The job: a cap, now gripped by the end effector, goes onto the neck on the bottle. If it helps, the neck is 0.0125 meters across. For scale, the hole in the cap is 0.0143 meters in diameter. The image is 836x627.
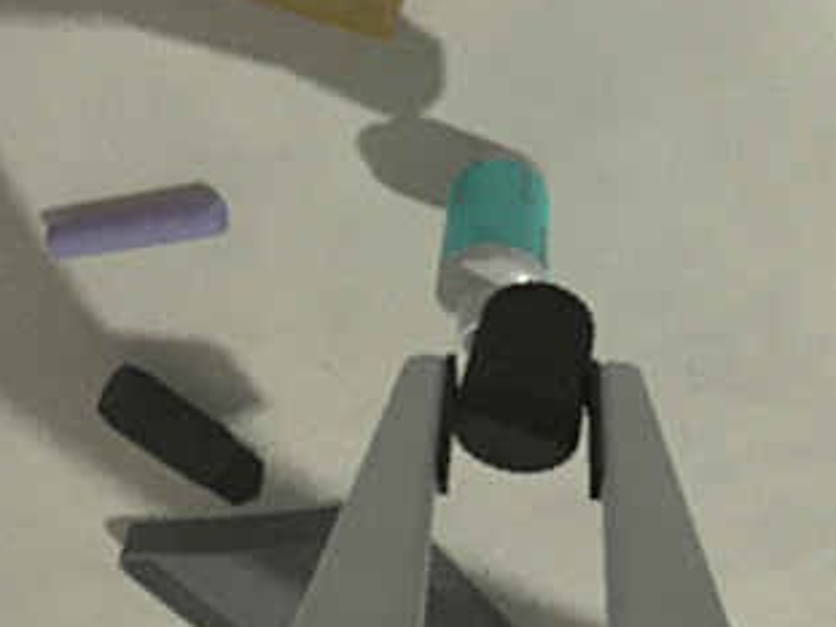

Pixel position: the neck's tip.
(488, 344)
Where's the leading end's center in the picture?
(538, 324)
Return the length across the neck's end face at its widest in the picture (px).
66
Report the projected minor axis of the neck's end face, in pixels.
43
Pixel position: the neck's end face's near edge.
(489, 322)
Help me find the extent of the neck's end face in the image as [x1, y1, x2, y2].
[455, 322, 521, 365]
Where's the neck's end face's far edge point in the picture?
(488, 365)
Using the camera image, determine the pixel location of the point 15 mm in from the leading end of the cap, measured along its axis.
(524, 385)
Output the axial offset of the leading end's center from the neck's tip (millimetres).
8.4
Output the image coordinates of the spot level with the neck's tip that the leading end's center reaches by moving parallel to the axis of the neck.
(538, 290)
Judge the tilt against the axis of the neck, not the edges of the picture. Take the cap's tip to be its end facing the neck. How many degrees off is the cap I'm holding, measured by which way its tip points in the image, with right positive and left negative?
7°
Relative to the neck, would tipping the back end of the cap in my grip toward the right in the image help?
Yes
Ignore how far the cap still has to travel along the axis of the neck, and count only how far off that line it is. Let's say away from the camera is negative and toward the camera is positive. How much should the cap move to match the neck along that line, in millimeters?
-15.3 mm
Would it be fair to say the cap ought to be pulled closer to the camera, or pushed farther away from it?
pushed
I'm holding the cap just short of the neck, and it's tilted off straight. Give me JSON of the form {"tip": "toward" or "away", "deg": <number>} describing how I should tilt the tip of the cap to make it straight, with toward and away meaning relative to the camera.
{"tip": "toward", "deg": 6}
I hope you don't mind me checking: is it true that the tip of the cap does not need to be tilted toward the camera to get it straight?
No
